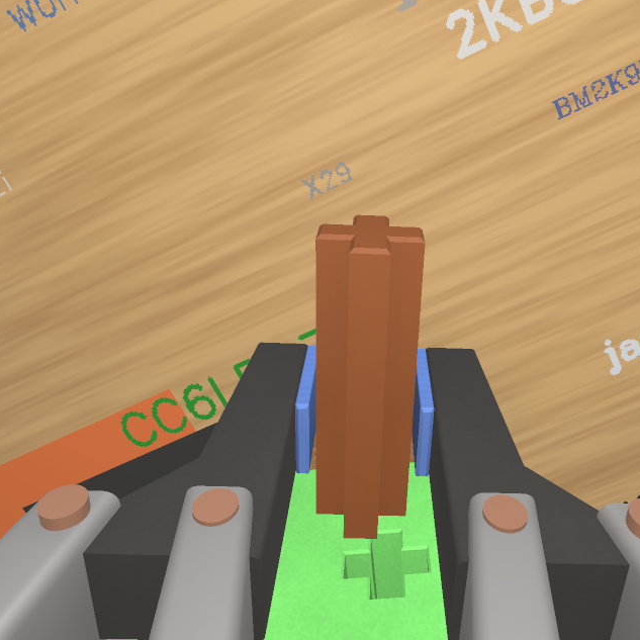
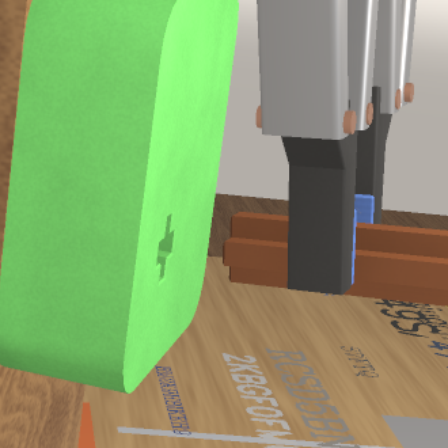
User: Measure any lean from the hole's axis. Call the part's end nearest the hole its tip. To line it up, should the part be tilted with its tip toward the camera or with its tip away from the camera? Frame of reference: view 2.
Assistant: Tilt it 8° with its tip toward the camera.
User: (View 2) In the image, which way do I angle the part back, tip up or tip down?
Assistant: Tip up
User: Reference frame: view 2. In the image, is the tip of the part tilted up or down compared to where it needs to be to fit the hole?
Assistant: down
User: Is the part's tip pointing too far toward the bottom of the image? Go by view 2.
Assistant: Yes
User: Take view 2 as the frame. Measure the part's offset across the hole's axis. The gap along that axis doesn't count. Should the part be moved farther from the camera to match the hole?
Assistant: No
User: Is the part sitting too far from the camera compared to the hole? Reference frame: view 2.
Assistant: Yes
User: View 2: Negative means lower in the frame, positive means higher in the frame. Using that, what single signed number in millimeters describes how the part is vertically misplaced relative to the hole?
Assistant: +3 mm
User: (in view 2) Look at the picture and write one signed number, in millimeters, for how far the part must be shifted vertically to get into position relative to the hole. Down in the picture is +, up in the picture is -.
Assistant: +3 mm
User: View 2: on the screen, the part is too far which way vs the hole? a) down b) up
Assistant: b
